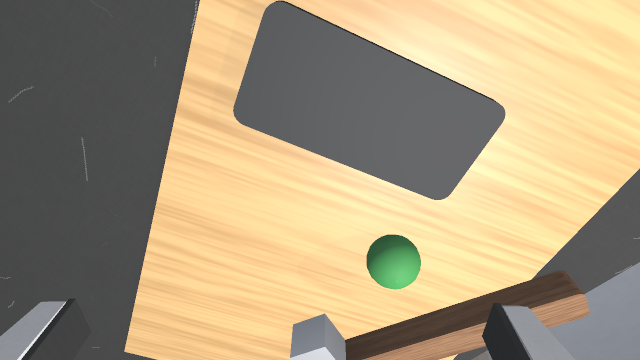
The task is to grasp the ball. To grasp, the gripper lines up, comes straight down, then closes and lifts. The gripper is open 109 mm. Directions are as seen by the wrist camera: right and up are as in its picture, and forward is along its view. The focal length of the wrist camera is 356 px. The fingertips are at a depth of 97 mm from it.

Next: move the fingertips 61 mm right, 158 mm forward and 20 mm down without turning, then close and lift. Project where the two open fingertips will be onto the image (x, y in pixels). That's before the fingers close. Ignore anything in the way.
(316, 259) and (469, 261)

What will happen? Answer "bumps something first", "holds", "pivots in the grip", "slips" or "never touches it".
holds
